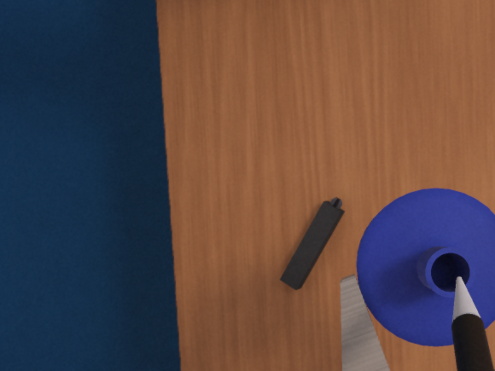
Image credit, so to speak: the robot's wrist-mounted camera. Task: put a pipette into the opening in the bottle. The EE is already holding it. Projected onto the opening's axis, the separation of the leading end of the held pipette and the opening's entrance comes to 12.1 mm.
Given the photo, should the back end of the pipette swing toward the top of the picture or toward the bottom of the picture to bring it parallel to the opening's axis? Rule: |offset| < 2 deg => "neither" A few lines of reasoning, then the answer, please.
Tip at (459, 278)
30 mm back along its center line: (471, 348)
If it were straight, that would be at (485, 289)
The difference has a component of 61.9 px toward the bottom of the picture
At about 4.73 px/mm, that's 61.9 / 4.73 = 13.1 mm
Its back end leans asin(13.1 / 30) = 26° that way, so its tip points toward the top of the picture
=> Up

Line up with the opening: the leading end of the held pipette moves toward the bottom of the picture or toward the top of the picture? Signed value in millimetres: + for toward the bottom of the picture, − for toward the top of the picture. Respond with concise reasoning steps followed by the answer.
Tip at (459, 278), opening at (450, 272)
Gap along the axis ≈ 12.1 mm
Pushed straight in, it lands at (451, 275)
Its miss has a component of 3.5 px toward the bottom of the picture
Scale that way ≈ 3.55 px/mm
Offset = 3.5 / 3.55 = 1.0 mm
=> -1.0
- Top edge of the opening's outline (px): (450, 252)
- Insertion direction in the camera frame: [-0.01, -0.01, 1.00]
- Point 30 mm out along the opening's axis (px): (472, 280)
